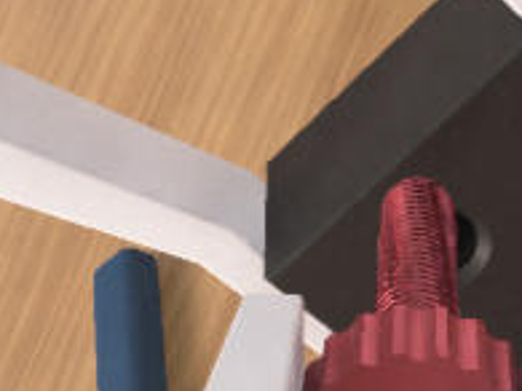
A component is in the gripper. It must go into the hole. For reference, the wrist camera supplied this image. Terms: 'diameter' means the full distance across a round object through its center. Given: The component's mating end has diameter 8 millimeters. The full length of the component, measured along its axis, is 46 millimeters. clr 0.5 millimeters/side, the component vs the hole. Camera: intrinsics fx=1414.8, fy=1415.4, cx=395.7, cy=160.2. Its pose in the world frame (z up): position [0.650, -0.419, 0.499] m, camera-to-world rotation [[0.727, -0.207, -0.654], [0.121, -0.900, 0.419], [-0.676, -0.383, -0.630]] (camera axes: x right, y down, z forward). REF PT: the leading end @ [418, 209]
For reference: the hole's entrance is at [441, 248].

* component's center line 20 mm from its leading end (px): [417, 298]
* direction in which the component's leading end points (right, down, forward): [0.02, -0.39, 0.92]
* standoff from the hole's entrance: 0.91 cm
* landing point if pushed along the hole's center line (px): [411, 170]
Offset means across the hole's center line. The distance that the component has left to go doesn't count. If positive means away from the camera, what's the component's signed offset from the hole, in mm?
-10.8 mm
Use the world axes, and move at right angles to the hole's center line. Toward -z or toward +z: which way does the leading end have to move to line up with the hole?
-z
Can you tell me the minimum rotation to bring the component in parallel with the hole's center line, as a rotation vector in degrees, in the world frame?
[6, 4, 0]
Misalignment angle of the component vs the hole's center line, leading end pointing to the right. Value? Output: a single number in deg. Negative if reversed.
4
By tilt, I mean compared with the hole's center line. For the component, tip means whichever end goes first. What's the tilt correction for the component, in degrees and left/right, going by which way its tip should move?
4° left
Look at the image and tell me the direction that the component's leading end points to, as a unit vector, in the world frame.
[-0.51, 0.74, -0.44]
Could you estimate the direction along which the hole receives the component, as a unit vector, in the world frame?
[-0.54, 0.78, -0.34]
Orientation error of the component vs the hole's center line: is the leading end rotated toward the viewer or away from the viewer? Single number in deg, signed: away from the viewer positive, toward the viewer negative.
5
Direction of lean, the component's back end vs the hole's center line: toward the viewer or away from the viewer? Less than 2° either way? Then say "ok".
toward
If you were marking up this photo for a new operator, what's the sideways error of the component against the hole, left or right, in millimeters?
Left, 1.8 mm
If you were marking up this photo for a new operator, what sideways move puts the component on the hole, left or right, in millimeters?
Right, 1.8 mm
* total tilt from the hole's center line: 7°
